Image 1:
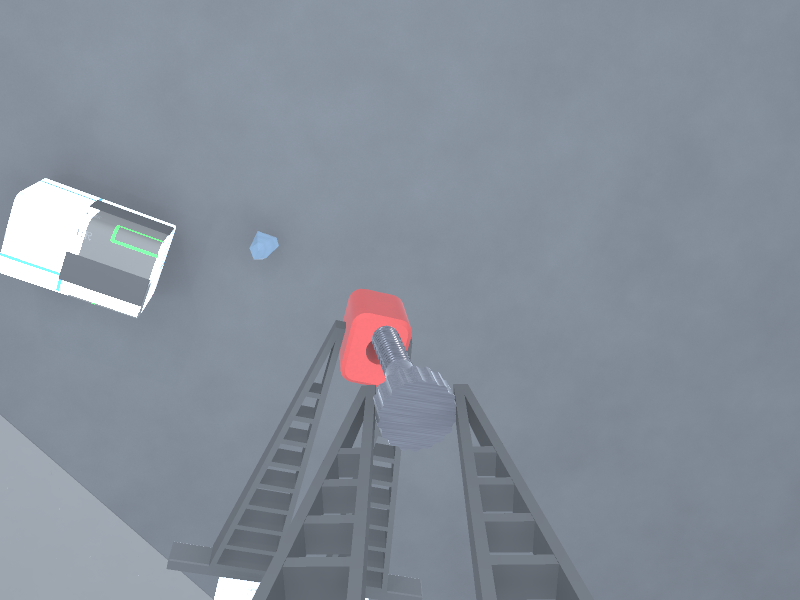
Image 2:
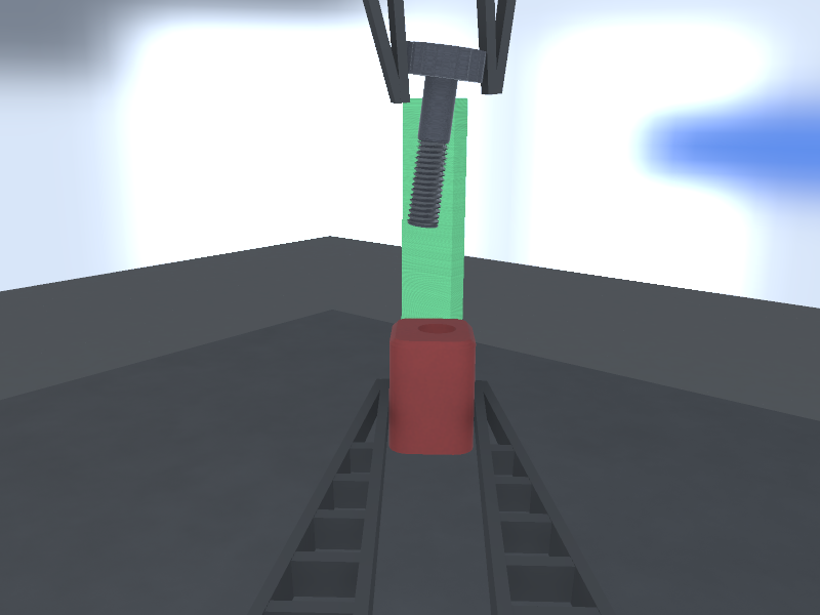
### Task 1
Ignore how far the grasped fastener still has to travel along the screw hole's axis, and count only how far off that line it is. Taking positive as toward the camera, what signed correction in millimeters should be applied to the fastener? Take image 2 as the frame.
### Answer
+13.1 mm
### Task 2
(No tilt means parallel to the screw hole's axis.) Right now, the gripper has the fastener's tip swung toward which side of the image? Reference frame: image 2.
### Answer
Left
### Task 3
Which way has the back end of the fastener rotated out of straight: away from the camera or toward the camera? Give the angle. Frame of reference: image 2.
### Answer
Toward the camera, 3°
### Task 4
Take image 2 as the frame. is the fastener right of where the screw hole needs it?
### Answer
no
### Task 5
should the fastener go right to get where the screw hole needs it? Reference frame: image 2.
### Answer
yes
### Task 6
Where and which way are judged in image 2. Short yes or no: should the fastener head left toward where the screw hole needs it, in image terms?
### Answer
No
